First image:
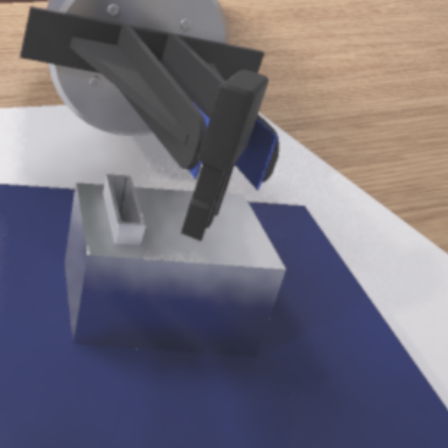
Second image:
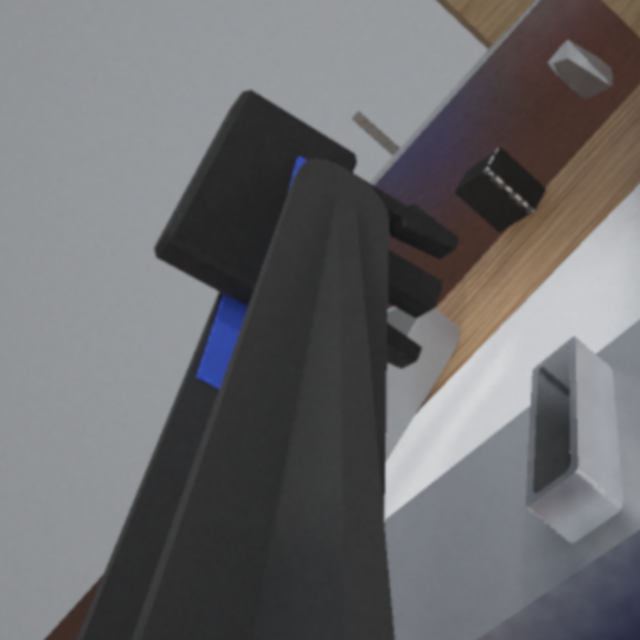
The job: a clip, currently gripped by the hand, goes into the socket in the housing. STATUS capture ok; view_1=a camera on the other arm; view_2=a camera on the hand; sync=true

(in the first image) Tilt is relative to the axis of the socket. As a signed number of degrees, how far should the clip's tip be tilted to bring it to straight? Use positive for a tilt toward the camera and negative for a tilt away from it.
-10°
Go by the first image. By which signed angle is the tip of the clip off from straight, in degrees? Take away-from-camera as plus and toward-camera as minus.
-10°
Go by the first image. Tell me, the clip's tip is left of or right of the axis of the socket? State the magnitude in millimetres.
Right, 24.3 mm
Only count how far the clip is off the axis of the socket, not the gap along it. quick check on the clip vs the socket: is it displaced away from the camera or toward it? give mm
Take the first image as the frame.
toward the camera, 25.7 mm
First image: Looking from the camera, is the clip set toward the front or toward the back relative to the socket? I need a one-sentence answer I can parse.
It is set toward the front.
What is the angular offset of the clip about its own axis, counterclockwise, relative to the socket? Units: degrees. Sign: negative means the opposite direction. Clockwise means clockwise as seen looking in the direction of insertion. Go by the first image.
-29
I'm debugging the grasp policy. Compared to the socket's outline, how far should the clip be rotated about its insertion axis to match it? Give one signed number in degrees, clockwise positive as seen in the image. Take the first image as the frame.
-29°
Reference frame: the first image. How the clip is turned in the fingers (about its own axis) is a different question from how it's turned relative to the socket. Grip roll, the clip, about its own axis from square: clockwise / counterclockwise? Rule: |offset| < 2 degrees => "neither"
Clockwise
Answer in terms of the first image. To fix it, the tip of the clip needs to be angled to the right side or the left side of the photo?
It needs to be angled to the right side.
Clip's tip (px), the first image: [200, 222]
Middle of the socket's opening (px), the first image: [124, 198]
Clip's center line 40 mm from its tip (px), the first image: [242, 95]
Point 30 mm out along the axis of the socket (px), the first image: [138, 121]
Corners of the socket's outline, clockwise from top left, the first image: [109, 175], [127, 177], [141, 223], [121, 221]
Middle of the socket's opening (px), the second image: [552, 413]
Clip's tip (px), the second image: [431, 301]
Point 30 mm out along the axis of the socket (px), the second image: [391, 275]
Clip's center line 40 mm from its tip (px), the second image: [224, 181]
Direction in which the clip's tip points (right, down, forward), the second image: [0.82, 0.50, 0.28]
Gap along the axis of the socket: 13.9 mm
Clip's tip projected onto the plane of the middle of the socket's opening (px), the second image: [490, 352]
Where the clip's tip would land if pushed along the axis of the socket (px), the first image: [191, 260]
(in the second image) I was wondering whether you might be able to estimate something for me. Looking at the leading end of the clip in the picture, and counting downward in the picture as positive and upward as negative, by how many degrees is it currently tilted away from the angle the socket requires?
-10°
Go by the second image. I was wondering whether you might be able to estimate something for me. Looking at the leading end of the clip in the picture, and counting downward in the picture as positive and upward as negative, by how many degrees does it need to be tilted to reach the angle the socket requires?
+10°
